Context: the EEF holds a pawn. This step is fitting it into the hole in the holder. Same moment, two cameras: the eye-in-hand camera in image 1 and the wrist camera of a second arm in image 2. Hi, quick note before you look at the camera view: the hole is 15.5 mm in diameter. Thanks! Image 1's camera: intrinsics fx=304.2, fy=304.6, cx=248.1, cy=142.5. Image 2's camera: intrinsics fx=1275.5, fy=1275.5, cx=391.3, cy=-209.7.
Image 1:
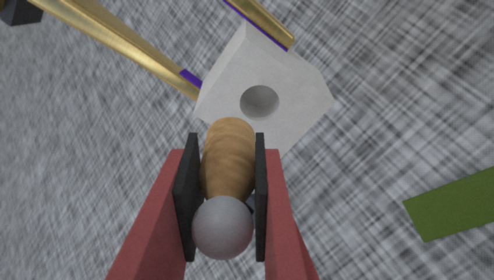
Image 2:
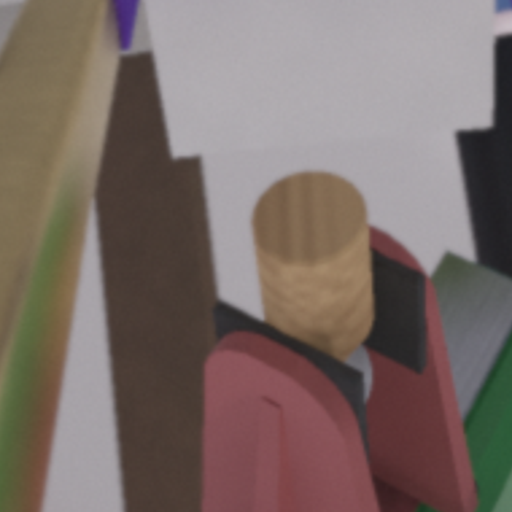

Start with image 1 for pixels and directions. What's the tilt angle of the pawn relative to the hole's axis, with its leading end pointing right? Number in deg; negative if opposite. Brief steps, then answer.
Leading end at (231,136)
30 mm back along its center line: (224,206)
If it were straight, that would be at (225,207)
The difference has a component of 0.2 px left
At about 4.22 px/mm, that's 0.2 / 4.22 = 0.0 mm
Its tail end leans asin(0.0 / 30) = 0° that way
So: 0

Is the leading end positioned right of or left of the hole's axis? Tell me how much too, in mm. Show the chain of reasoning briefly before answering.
Leading end at (231,136), hole at (259,103)
Gap along the axis ≈ 24.7 mm
Pushed straight in, it lands at (234,101)
Its miss has a component of 25.3 px left
Scale that way ≈ 2.59 px/mm
Offset = 25.3 / 2.59 = 9.8 mm
So: left, 9.8 mm
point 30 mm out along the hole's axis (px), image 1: (262,149)
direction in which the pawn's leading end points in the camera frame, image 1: [0.00, -0.57, 0.82]
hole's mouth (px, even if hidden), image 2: (331,26)
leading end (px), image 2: (309,214)
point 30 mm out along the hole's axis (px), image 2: (343,185)
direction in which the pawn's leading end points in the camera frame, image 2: [-0.03, -0.84, -0.54]
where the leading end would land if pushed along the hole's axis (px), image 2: (296,79)

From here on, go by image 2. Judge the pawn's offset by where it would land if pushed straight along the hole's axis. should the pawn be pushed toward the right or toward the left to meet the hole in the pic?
toward the right

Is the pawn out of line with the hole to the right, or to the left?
left
